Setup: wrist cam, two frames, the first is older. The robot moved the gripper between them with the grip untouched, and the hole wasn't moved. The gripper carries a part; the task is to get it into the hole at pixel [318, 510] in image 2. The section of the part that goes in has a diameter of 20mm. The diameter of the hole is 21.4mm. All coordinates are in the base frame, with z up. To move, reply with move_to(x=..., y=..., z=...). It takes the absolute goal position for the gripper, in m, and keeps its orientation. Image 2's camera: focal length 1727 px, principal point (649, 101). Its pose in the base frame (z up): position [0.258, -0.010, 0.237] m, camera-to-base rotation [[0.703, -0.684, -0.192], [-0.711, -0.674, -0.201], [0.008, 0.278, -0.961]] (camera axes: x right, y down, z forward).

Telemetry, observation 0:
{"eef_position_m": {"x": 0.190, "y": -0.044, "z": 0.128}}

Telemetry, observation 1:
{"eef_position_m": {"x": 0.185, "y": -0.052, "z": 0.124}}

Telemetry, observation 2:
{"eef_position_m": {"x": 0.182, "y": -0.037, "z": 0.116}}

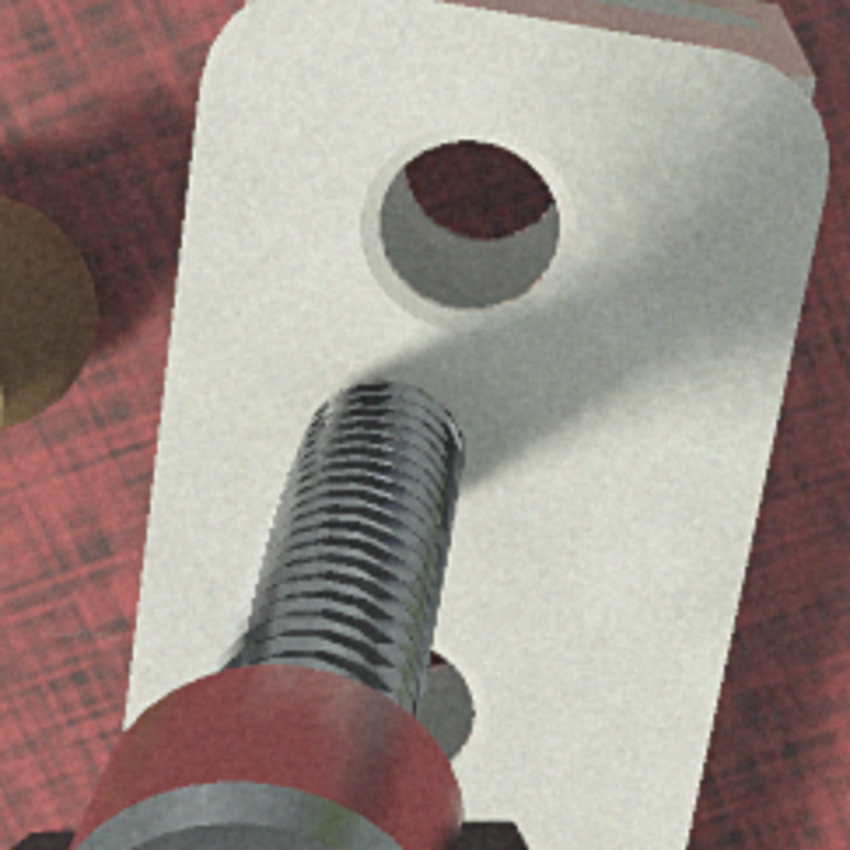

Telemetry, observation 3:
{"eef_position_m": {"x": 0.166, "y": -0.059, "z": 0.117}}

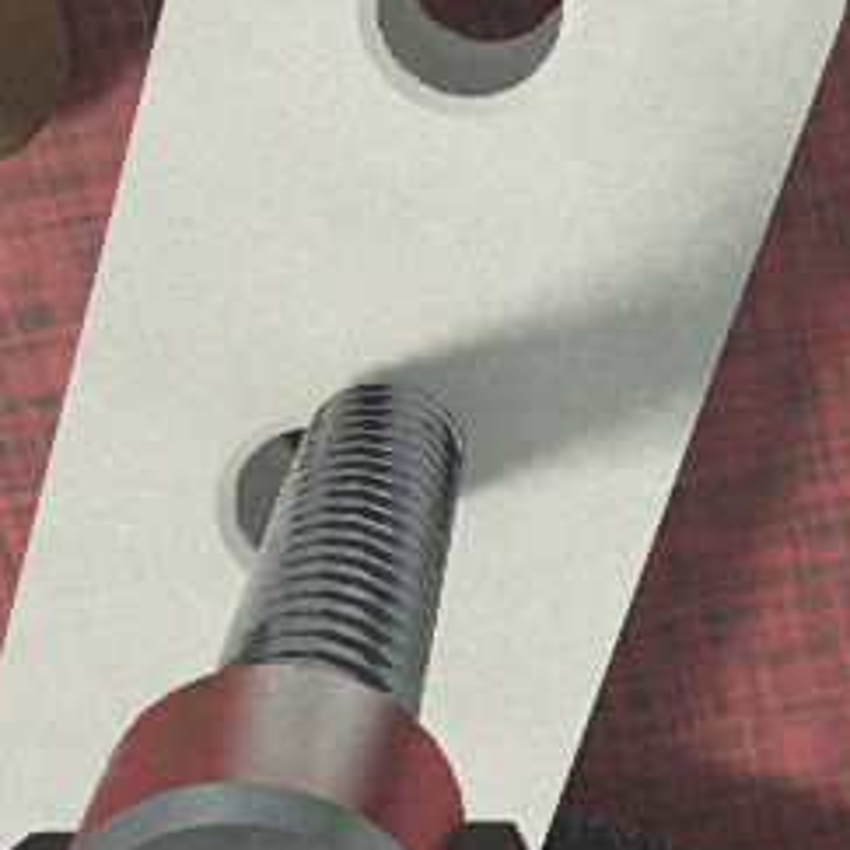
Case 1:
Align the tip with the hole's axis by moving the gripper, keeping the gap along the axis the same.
move_to(x=0.154, y=-0.059, z=0.117)
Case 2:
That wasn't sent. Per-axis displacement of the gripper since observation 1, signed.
{"x": -0.019, "y": -0.007, "z": -0.007}
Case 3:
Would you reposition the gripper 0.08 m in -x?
move_to(x=0.086, y=-0.059, z=0.117)
